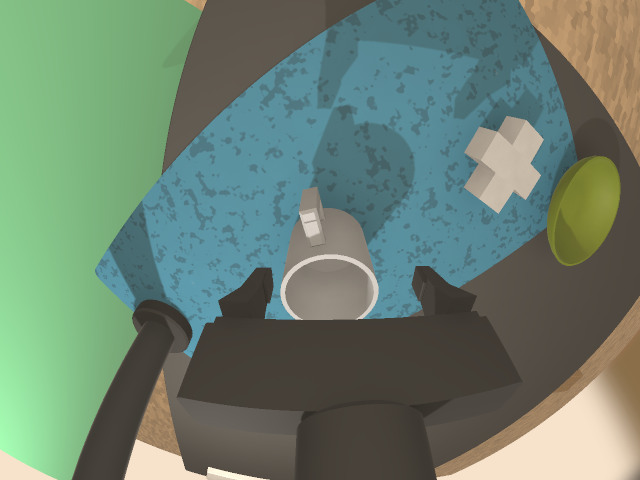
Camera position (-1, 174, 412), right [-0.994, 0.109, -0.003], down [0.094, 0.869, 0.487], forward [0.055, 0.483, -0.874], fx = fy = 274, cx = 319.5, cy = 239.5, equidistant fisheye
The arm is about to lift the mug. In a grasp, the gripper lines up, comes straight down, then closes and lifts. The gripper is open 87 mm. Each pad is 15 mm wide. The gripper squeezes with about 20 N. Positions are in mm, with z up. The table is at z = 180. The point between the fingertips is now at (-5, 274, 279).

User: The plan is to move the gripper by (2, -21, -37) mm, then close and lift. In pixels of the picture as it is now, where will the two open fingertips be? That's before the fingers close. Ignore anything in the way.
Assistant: (271, 220) and (396, 220)

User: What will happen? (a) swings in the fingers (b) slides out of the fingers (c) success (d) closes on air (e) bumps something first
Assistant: c
